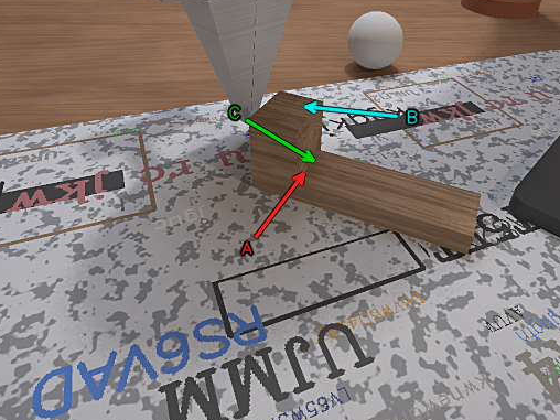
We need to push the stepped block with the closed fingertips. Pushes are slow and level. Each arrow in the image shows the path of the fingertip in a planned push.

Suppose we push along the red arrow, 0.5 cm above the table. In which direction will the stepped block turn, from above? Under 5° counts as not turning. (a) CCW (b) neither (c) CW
c
